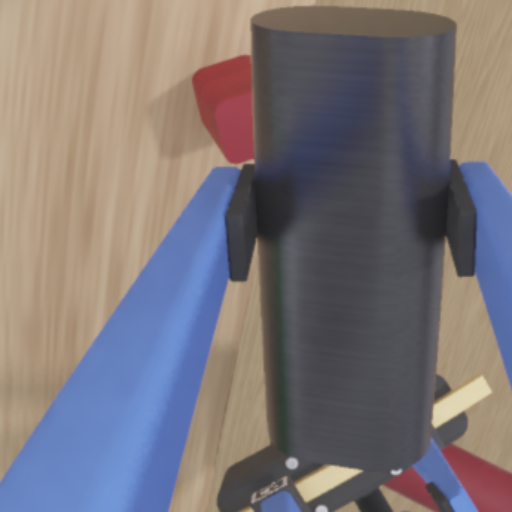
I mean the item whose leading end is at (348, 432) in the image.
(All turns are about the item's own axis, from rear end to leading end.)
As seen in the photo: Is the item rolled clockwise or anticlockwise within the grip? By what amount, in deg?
Clockwise, 13 degrees
